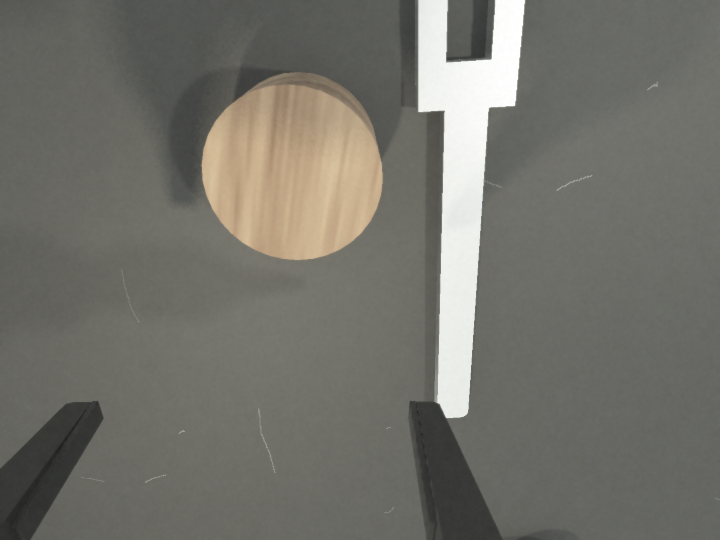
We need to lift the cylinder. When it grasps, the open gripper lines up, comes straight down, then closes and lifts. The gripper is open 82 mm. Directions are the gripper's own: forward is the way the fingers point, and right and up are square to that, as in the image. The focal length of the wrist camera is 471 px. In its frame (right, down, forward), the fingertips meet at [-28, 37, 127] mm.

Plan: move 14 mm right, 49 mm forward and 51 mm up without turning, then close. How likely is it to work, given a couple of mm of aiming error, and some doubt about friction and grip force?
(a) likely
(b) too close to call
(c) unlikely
a
